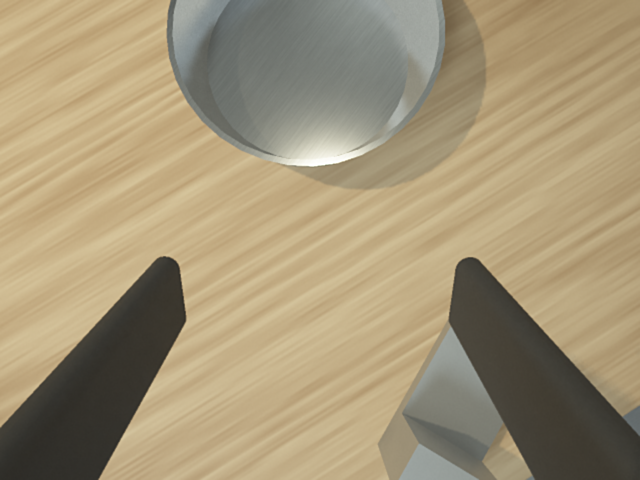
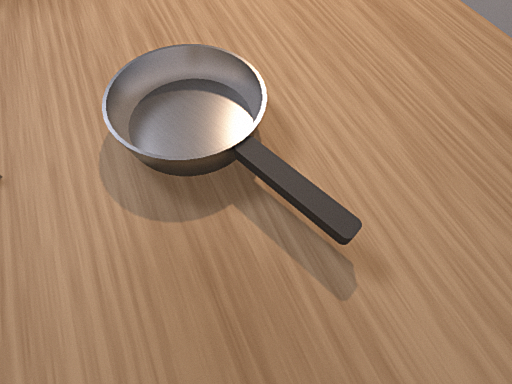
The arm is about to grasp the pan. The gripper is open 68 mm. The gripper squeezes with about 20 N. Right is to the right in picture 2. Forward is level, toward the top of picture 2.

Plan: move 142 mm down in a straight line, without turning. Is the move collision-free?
Yes
